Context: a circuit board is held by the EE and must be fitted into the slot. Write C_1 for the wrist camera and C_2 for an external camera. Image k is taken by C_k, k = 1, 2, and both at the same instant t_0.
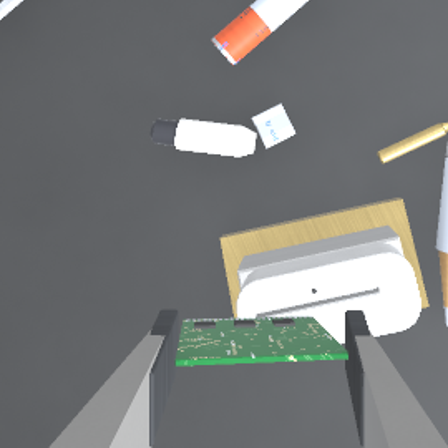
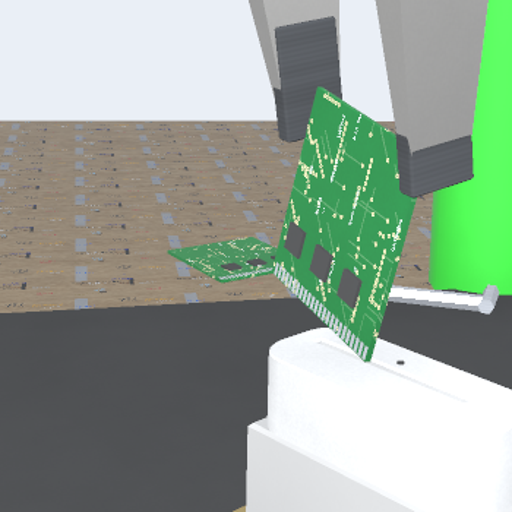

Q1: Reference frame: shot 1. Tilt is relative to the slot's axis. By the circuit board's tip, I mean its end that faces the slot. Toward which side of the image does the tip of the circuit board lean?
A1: Left
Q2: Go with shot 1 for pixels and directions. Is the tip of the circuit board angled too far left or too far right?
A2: Too far left
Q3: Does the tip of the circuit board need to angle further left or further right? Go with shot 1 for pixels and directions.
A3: Further right
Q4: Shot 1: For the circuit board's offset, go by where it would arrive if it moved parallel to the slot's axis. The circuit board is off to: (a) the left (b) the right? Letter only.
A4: a
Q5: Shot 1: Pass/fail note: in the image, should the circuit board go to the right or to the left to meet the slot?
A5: To the right
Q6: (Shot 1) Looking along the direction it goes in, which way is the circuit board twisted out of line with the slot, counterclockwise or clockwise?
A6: It's twisted 12° clockwise out of line.
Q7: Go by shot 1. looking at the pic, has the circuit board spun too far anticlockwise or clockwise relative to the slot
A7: clockwise
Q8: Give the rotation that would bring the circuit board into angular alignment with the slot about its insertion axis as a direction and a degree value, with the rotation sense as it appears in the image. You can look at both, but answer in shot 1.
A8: anticlockwise 12 deg
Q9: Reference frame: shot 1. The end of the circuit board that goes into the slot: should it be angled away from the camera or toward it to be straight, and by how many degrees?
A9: Toward the camera, 8°
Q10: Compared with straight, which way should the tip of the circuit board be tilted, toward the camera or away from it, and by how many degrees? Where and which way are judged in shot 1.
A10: Toward the camera, 8°
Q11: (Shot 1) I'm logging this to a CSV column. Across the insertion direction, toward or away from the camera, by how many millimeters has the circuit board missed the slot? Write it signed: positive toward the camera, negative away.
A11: -7.3
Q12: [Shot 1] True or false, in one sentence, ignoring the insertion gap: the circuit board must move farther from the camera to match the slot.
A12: False, it must not move farther from the camera.
